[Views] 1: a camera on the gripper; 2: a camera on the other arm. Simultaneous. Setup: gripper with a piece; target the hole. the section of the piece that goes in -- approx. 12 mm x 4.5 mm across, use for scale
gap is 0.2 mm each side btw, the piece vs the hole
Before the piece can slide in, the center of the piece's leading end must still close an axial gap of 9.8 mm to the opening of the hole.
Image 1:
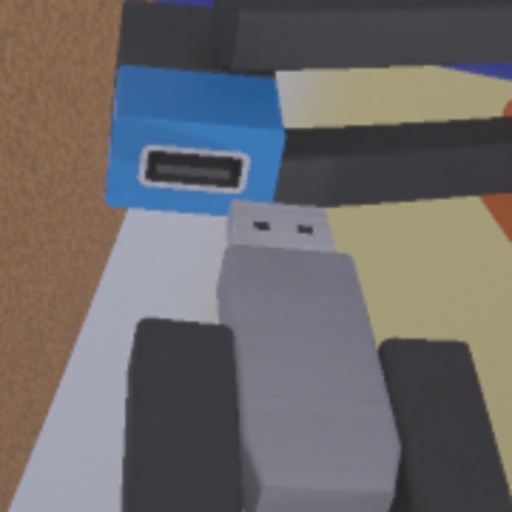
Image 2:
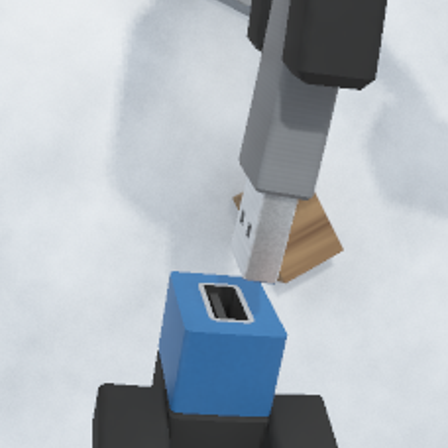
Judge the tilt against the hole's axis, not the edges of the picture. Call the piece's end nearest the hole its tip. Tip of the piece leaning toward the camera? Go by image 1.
No
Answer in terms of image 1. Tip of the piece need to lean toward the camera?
Yes
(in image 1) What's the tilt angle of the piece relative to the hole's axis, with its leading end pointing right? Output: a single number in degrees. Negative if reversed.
-1
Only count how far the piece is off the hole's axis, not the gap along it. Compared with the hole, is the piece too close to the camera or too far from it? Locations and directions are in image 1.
Too far
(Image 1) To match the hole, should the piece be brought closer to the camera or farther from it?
Closer
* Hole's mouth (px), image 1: (193, 169)
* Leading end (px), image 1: (275, 217)
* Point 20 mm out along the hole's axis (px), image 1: (196, 265)
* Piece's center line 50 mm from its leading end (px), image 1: (322, 507)
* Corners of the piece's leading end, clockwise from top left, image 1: (230, 198), (326, 206), (319, 236), (224, 228)
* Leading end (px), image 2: (251, 265)
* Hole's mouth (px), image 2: (225, 302)
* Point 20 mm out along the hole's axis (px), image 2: (246, 173)
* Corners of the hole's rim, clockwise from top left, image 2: (202, 284), (234, 287), (249, 321), (214, 318)
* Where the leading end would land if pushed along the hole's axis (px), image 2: (239, 331)
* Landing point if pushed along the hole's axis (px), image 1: (270, 173)
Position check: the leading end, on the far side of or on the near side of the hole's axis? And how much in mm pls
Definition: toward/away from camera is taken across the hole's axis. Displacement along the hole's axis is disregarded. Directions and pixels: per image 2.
Near side, 9.6 mm
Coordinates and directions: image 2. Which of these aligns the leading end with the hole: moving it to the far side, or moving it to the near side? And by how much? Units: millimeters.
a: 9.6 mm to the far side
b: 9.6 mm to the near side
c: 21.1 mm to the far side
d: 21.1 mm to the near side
a
